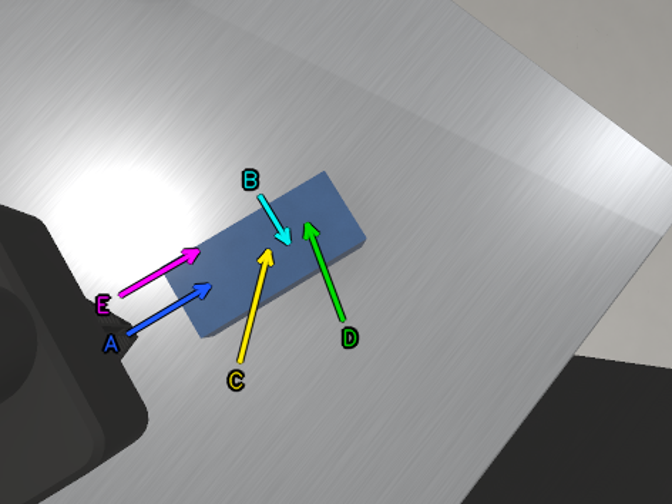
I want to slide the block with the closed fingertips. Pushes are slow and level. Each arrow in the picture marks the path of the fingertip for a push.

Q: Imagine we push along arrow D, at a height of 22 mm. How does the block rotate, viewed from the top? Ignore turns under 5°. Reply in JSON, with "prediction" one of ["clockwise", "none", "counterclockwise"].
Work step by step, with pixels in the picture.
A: The push goes from [342, 319] to [307, 225].
In the picture, it goes mostly up.
The center of mass is at [266, 256].
The push's line passes right of the center of mass.
Pushing up, right of the center of mass, turns it counterclockwise.
Answer: {"prediction": "counterclockwise"}
